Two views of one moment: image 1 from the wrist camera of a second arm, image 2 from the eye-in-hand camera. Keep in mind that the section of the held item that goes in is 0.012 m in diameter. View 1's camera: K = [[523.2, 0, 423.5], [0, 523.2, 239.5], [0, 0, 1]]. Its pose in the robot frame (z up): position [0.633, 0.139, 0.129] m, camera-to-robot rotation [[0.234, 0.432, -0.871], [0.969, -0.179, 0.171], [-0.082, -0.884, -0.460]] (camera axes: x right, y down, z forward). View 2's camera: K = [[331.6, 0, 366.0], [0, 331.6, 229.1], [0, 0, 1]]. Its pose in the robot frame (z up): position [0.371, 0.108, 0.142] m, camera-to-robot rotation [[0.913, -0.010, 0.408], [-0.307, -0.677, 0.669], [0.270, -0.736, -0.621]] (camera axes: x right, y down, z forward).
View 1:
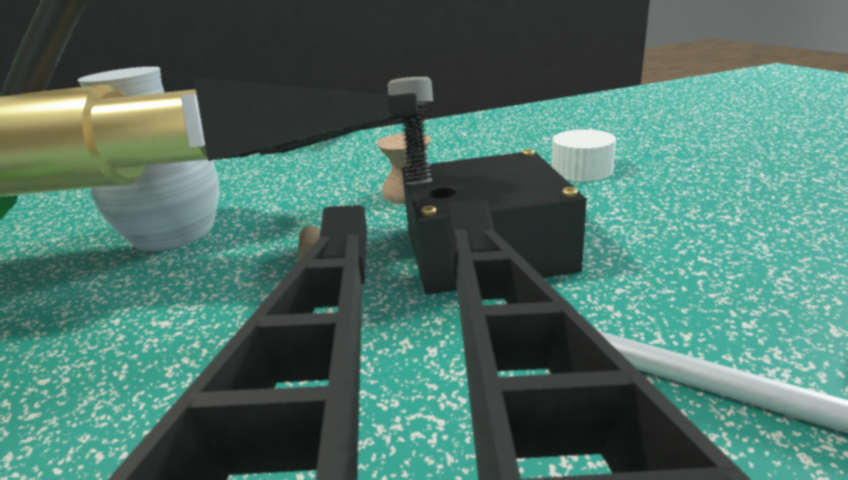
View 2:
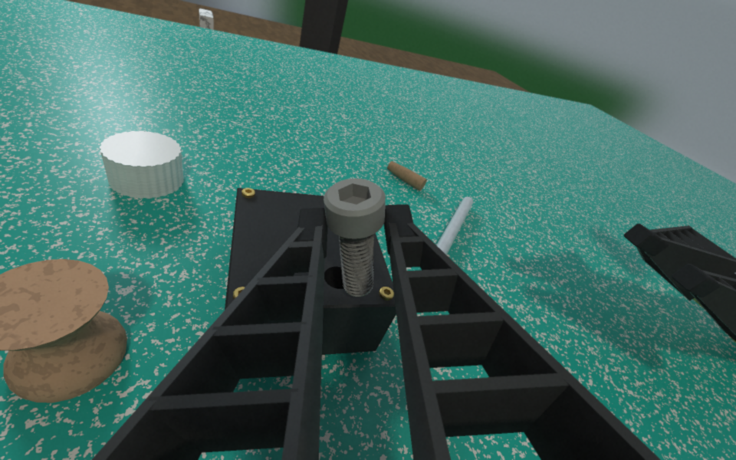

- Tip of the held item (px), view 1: [419, 182]
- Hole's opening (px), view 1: [442, 193]
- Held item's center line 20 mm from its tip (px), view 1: [414, 136]
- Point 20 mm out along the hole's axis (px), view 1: [439, 150]
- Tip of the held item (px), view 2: [358, 285]
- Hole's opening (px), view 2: [338, 277]
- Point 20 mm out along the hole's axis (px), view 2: [349, 243]
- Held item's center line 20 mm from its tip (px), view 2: [356, 249]
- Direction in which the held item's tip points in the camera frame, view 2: [0.01, 0.74, 0.67]
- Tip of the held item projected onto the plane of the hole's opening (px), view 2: [353, 298]
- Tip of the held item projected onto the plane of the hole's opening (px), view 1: [420, 199]

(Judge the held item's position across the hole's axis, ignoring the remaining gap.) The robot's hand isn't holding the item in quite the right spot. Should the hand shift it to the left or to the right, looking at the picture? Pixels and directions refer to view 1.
It should shift it to the right.

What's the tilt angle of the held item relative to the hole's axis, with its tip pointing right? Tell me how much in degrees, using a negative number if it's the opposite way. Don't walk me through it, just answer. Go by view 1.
+1

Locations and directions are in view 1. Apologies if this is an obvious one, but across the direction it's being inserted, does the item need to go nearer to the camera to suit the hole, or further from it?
further

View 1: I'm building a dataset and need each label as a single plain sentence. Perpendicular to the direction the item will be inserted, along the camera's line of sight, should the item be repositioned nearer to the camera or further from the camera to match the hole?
It should be repositioned further from the camera.

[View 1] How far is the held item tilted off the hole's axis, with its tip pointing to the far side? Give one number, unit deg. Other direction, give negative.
-16
